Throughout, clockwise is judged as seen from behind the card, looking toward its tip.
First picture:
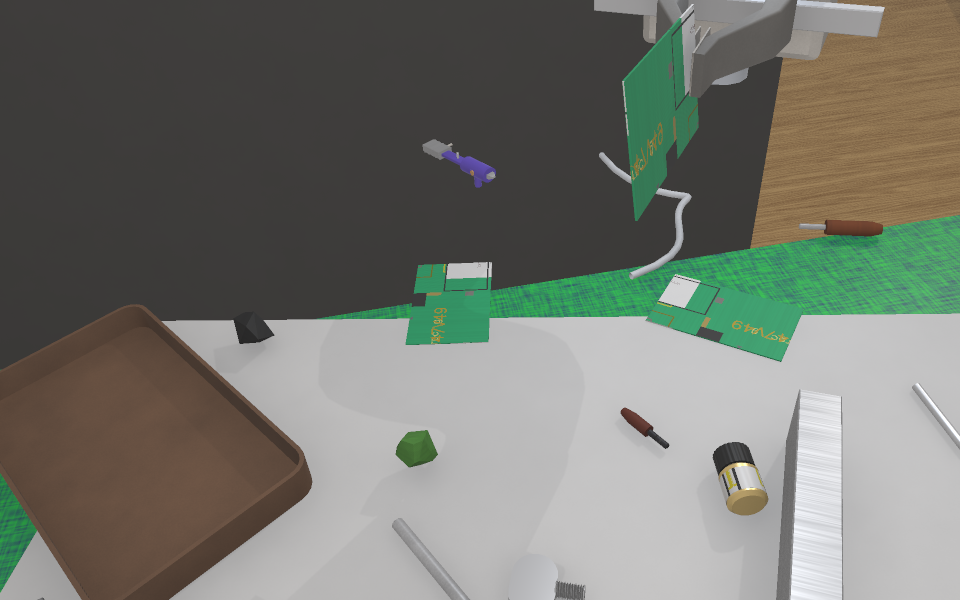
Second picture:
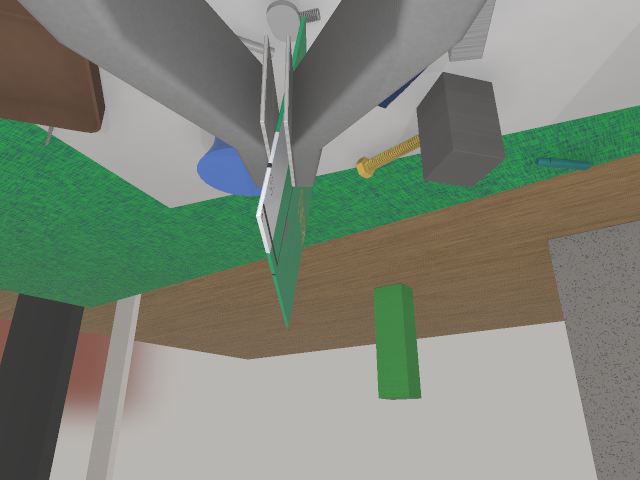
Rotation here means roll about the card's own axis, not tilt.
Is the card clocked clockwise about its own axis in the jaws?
Yes

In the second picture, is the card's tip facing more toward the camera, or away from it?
Away

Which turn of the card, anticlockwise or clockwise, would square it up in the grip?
Anticlockwise
